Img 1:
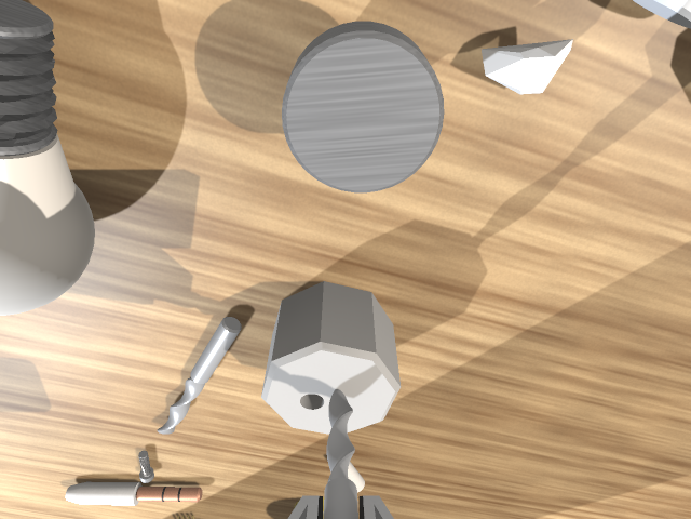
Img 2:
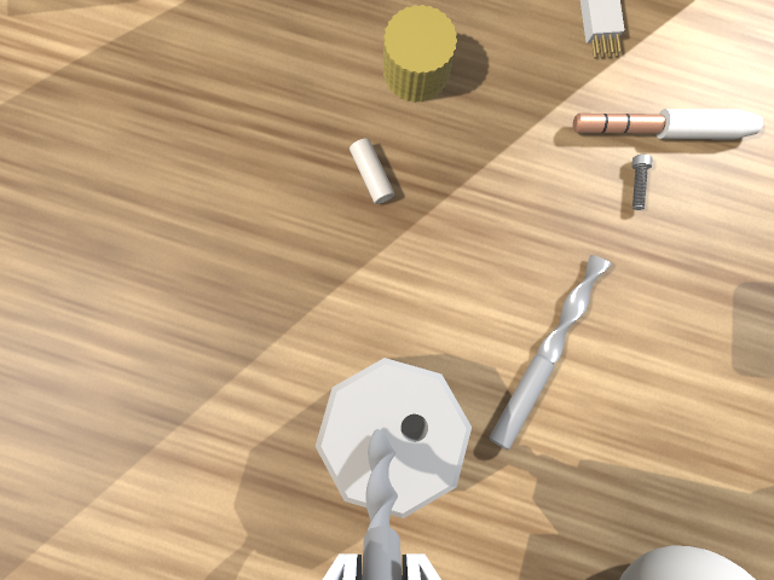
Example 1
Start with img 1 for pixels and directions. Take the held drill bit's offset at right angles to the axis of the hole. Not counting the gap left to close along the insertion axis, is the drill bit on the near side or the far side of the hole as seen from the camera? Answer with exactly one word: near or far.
near
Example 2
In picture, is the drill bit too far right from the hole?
Yes
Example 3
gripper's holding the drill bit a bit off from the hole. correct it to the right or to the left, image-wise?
to the left
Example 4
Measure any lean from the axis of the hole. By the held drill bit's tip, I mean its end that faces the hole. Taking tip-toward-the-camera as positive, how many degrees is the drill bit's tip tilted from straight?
-21 degrees
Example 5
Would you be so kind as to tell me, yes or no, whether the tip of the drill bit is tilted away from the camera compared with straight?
Yes
